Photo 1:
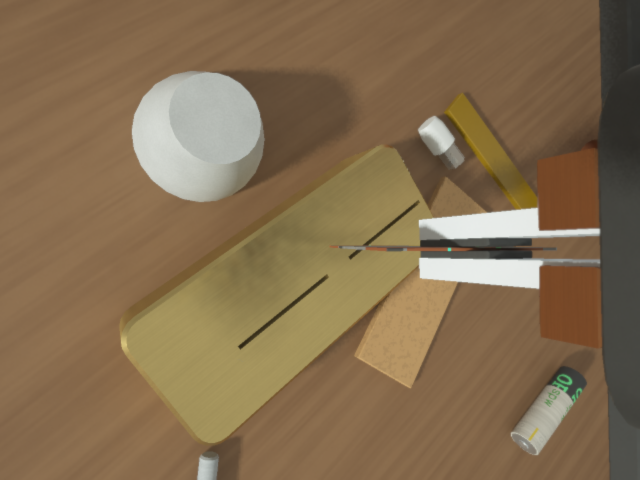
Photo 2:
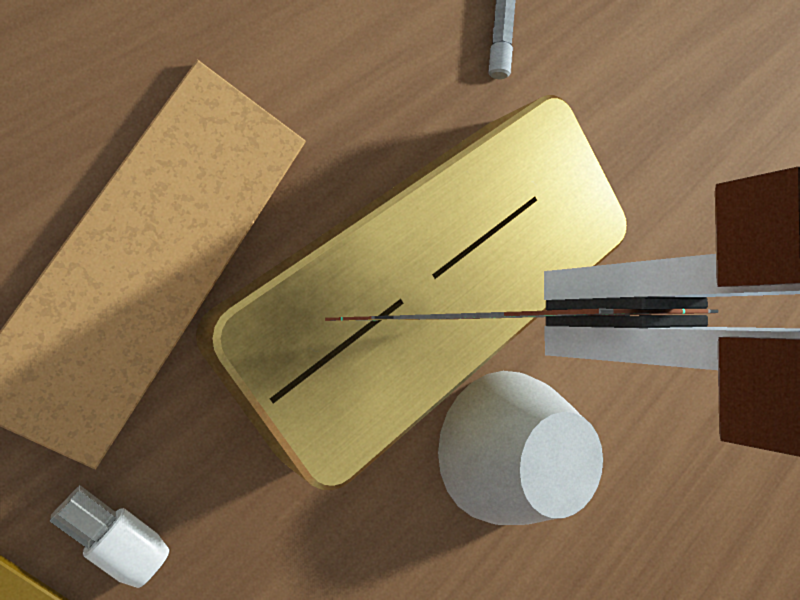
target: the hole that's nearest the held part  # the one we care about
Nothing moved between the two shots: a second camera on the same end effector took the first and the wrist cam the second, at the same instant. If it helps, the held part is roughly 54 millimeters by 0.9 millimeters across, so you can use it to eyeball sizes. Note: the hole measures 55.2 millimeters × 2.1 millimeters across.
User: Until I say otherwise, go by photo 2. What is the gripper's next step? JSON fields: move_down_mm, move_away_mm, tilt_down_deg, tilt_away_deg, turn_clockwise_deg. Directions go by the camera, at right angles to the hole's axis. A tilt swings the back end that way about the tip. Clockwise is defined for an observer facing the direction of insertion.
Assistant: {"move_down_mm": 10.7, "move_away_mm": -11.8, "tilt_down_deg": 2, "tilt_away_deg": -16, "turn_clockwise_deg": -35}

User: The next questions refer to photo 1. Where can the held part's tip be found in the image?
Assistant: x=383, y=246

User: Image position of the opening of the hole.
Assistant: x=385, y=228

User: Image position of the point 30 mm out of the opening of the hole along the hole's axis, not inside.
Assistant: x=422, y=225

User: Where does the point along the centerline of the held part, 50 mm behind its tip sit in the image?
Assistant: x=424, y=247

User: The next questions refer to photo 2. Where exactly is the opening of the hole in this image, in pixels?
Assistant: x=340, y=348

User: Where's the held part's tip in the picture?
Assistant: x=395, y=318

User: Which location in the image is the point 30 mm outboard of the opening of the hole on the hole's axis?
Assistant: x=377, y=353

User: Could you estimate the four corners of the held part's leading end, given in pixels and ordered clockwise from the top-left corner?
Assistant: x=328, y=317, x=451, y=316, x=451, y=319, x=328, y=320

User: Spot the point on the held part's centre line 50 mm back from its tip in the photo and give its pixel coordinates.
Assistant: x=527, y=315

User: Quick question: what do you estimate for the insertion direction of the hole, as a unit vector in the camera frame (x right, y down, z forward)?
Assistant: [-0.44, 0.02, 0.90]

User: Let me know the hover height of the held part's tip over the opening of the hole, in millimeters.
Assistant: 15.9 mm

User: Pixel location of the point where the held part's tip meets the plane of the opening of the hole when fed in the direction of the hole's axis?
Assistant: x=375, y=318

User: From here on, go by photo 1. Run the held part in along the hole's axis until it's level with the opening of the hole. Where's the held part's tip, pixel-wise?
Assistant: x=365, y=246

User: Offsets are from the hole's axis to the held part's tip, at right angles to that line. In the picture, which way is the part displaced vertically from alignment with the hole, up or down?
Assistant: Down

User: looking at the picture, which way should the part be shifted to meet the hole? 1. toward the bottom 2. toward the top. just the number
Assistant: 2
